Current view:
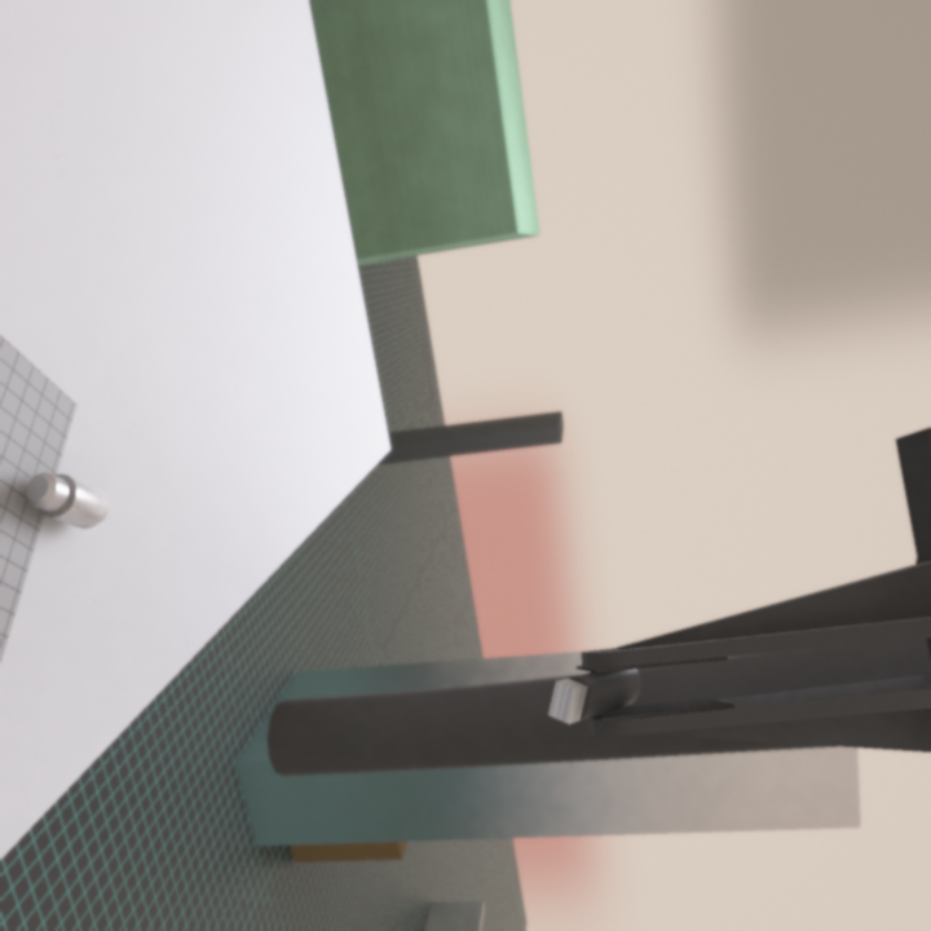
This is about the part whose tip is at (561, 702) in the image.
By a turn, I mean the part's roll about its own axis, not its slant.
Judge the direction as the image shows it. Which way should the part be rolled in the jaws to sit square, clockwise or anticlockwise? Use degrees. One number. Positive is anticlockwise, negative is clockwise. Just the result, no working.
21.0
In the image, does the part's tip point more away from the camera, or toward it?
toward
